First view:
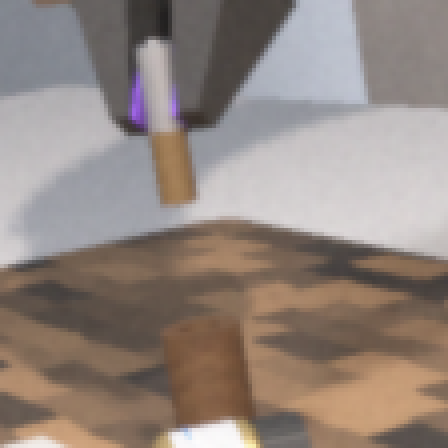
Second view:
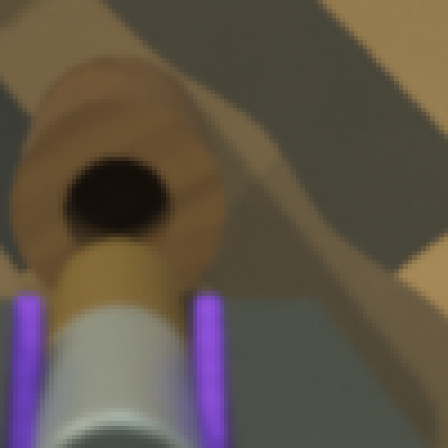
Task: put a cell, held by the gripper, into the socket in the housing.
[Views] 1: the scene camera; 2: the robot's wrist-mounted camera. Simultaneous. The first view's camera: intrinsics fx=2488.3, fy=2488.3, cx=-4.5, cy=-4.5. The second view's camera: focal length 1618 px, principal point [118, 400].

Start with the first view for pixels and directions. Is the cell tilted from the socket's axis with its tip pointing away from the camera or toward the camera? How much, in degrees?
0°
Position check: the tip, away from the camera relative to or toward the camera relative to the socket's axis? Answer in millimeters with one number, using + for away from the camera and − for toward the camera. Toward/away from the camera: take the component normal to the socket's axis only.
0.0
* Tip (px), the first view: [179, 203]
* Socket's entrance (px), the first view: [200, 326]
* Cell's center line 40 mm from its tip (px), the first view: [155, 59]
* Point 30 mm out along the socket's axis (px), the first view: [182, 219]
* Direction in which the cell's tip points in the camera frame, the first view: [0.17, 0.98, 0.06]
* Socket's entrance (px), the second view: [118, 210]
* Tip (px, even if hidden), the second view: [118, 300]
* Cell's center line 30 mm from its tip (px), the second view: [118, 421]
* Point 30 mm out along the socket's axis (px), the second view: [118, 285]
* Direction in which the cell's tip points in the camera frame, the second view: [0.00, -0.32, 0.95]
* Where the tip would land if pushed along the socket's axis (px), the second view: [118, 210]
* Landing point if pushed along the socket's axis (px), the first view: [200, 326]
